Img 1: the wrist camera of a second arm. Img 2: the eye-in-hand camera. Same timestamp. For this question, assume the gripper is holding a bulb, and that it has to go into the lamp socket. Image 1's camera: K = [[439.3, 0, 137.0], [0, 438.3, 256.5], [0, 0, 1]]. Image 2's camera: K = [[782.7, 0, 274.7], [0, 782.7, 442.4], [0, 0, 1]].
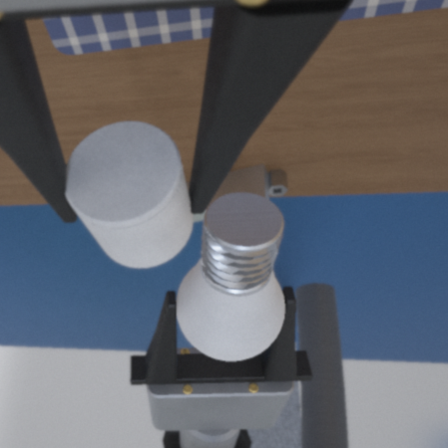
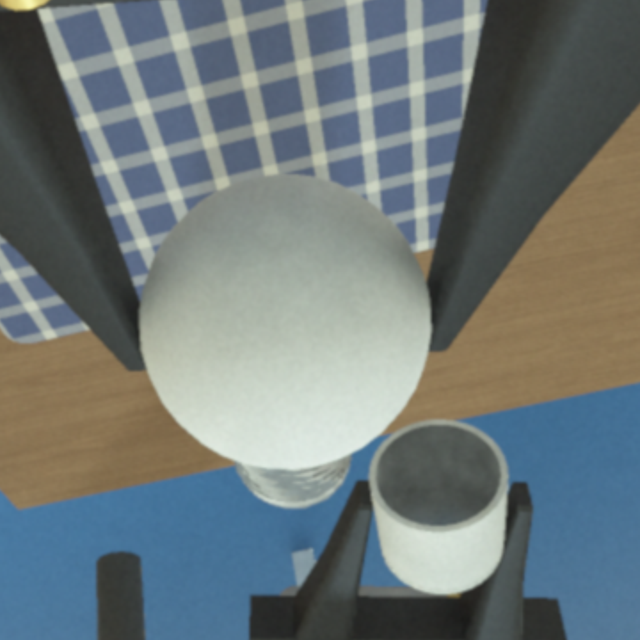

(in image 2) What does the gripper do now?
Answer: Tilt the bulb's back end 7.1° left and 15.9° away from the camera, pivoting on its leading end. Move the bulb 30.2 mm right and 4.2 mm toward the camera. Then push it straight in.
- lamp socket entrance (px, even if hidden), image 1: [144, 222]
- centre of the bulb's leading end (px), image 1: [243, 218]
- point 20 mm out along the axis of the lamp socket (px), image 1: [155, 247]
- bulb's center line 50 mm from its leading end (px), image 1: [229, 301]
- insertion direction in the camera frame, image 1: [-0.21, -0.37, -0.90]
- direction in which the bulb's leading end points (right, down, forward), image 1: [-0.08, -0.61, -0.79]
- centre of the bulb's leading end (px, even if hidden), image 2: [292, 453]
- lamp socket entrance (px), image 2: [437, 473]
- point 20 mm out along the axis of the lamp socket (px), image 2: [434, 416]
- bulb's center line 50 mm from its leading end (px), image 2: [285, 338]
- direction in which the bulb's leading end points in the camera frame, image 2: [0.04, 0.38, 0.93]
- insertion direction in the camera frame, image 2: [0.19, 0.59, 0.78]
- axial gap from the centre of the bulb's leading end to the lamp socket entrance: 10.7 mm
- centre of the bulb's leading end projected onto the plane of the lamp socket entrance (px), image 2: [301, 481]
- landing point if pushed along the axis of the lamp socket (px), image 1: [243, 202]
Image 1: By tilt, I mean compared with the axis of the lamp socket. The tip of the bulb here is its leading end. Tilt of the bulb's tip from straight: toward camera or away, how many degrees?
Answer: Away, 14.6°
